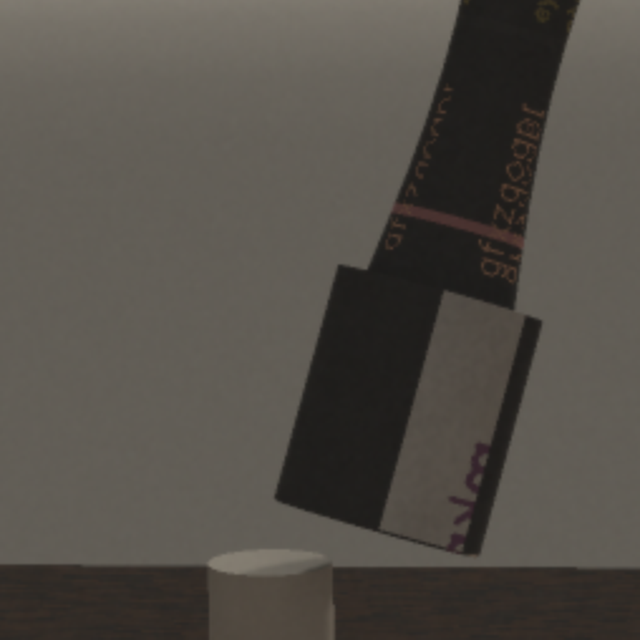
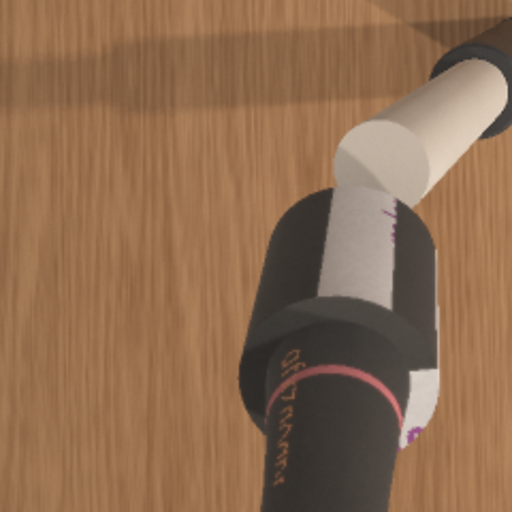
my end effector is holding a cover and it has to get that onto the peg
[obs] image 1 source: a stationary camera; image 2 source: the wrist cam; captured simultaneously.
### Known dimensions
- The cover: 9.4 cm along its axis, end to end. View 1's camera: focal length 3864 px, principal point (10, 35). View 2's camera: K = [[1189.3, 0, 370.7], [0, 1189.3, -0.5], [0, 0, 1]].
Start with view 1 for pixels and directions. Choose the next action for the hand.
Tilt the cover's tail end 17 degrees to the left and 10 degrees nearer to the camera, pivoting on its leading end. Move the cover 9.6 mm to the left and 3.3 mm further from the camera. Then slide it straight on.
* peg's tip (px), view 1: (270, 562)
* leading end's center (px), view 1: (375, 528)
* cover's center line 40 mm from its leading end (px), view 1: (492, 101)
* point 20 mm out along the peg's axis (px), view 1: (265, 344)
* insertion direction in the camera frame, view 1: [0.03, 1.00, 0.07]
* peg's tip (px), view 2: (381, 169)
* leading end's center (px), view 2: (351, 260)
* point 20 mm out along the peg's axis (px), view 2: (334, 207)
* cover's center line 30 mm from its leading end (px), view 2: (332, 439)
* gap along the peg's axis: 3.7 mm
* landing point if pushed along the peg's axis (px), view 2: (360, 252)
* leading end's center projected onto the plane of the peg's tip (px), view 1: (376, 569)

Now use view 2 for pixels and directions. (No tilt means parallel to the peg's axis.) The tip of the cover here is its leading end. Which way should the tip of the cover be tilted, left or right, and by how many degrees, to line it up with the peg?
Right, 11 degrees
